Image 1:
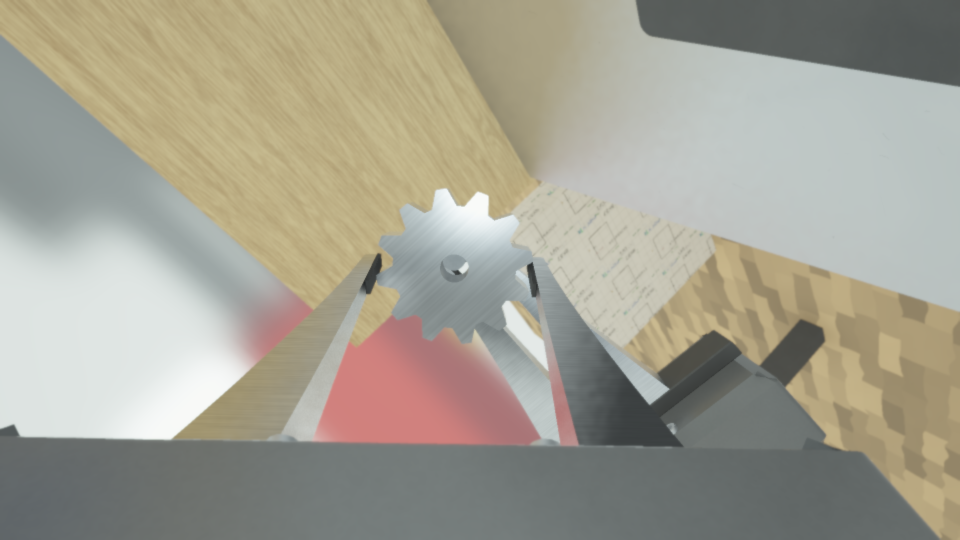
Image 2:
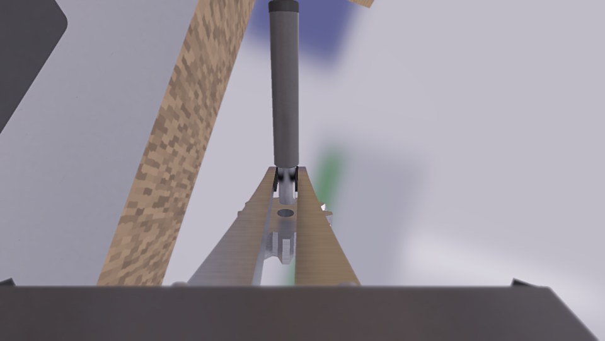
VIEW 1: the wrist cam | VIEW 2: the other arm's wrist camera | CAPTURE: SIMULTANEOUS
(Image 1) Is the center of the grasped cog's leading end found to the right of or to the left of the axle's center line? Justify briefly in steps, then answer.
Leading end at [456, 262], axle at [453, 258]
Gap along the axis ≈ 6.3 mm
Pushed straight on, it lands at [457, 258]
Its miss has a component of 4.0 px to the right
Scale that way ≈ 2.84 px/mm
Offset = 4.0 / 2.84 = 1.4 mm
So: right

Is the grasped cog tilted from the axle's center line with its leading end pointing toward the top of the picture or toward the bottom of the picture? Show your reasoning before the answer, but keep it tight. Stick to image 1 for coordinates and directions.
Leading end at [456, 262]
10 mm back along its center line: [454, 266]
If it were straight, that would be at [453, 267]
The difference has a component of 1.0 px toward the top of the picture
At about 3.07 px/mm, that's 1.0 / 3.07 = 0.3 mm
Its rear end leans asin(0.3 / 10) = 2° that way, so its leading end points toward the bottom of the picture
So: down

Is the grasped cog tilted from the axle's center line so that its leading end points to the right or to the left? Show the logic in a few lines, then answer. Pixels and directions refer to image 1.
Leading end at [456, 262]
10 mm back along its center line: [454, 266]
If it were straight, that would be at [453, 267]
The difference has a component of 0.9 px to the right
At about 3.12 px/mm, that's 0.9 / 3.12 = 0.3 mm
Its rear end leans asin(0.3 / 10) = 2° that way, so its leading end points to the left
So: left

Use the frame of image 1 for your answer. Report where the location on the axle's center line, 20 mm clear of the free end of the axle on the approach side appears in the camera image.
[448, 269]

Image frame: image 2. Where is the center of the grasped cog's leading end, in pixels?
[285, 212]

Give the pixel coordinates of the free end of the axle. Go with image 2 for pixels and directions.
[287, 201]

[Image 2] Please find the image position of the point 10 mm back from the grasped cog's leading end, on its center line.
[285, 229]

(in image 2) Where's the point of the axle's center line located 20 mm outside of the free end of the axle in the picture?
[287, 234]

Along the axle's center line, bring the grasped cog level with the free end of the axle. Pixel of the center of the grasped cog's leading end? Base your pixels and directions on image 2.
[285, 202]
